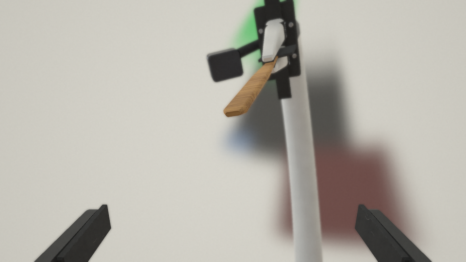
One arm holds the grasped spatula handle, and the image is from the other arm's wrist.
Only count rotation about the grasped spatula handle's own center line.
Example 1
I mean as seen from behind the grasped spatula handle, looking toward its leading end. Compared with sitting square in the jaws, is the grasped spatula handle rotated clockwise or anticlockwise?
clockwise
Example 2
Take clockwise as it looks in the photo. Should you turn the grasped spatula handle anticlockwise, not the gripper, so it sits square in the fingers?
no
